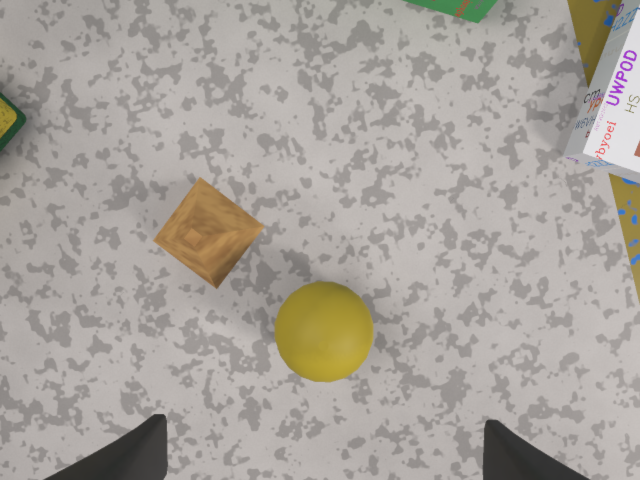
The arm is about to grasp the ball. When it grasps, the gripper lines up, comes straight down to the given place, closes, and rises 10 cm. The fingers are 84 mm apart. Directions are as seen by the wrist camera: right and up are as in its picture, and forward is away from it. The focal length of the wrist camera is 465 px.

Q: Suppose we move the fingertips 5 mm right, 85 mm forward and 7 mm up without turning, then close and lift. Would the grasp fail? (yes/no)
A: no
